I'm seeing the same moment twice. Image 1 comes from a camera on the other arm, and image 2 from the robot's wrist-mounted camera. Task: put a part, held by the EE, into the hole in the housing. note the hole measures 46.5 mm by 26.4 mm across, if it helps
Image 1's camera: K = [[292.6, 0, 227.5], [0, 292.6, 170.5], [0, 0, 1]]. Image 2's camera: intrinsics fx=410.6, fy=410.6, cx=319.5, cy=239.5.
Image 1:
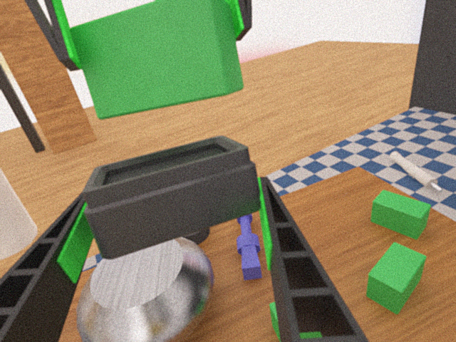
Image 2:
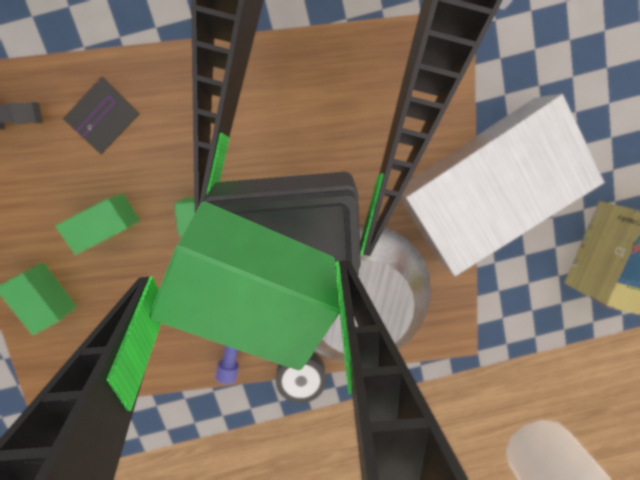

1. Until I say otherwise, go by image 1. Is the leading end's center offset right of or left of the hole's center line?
Right
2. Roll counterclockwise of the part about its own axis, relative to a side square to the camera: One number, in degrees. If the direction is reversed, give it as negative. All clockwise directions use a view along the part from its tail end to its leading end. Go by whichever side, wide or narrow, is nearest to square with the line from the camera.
-25
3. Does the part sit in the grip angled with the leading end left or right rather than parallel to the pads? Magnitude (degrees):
0 degrees
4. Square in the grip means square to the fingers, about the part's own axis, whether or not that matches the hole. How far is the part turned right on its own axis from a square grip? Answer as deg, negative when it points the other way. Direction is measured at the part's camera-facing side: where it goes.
-32
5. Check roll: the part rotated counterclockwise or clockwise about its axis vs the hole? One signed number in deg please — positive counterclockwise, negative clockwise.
-32
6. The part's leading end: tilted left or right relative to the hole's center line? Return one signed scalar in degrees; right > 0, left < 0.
0
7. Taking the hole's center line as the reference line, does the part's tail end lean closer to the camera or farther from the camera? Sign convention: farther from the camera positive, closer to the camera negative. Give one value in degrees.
1
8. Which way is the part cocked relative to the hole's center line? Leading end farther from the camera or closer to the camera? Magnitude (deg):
Closer, 1 degree
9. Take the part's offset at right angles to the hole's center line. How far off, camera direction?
4.6 mm too close to the camera.
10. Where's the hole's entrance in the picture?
(165, 158)
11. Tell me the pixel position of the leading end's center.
(174, 104)
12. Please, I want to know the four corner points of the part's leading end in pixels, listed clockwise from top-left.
(100, 120), (137, 110), (242, 89), (226, 95)
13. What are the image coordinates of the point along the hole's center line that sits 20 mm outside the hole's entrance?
(151, 104)
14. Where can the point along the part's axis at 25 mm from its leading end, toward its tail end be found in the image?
(155, 26)
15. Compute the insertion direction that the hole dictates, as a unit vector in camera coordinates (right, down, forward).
[0.19, 0.93, 0.31]
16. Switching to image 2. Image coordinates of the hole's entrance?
(283, 245)
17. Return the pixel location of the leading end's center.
(256, 259)
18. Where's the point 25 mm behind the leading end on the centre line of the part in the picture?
(246, 307)
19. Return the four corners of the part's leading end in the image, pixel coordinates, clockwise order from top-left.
(204, 202), (332, 257), (300, 309), (179, 262)
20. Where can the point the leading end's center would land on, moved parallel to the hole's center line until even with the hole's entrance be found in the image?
(261, 234)
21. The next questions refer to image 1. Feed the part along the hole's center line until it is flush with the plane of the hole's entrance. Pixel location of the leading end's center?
(187, 155)
